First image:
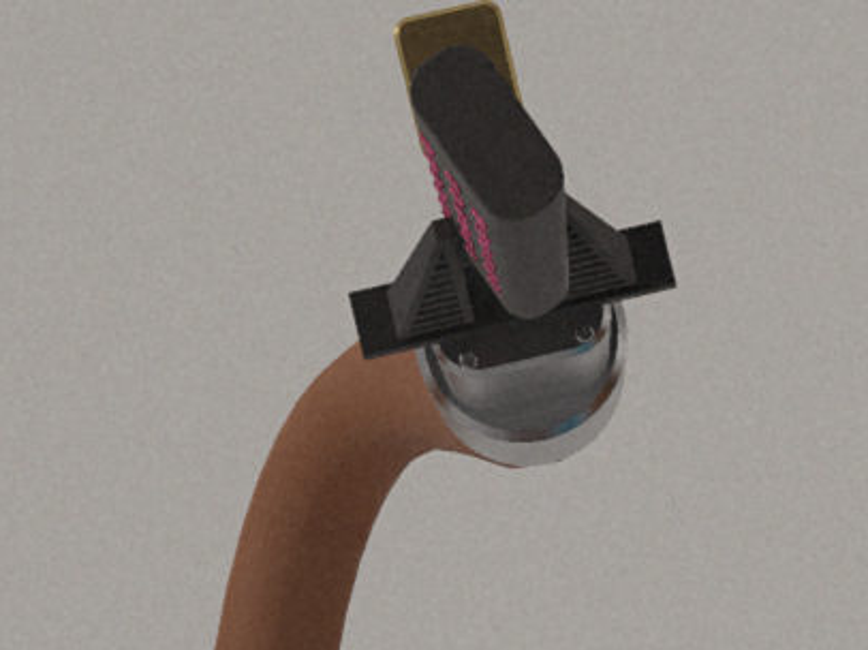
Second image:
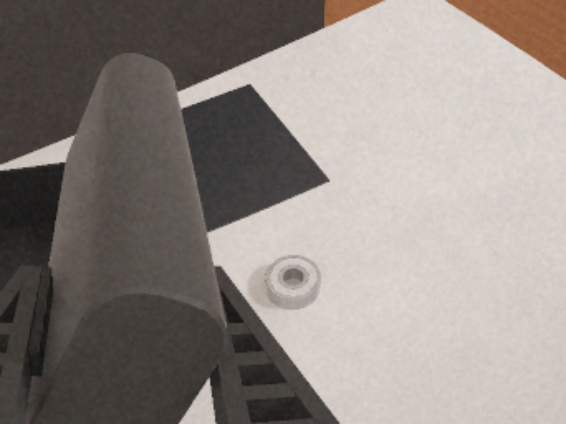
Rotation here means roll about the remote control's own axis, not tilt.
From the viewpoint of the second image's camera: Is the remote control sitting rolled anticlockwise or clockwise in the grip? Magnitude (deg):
22° clockwise

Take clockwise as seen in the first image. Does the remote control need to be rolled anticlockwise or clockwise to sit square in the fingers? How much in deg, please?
22° clockwise
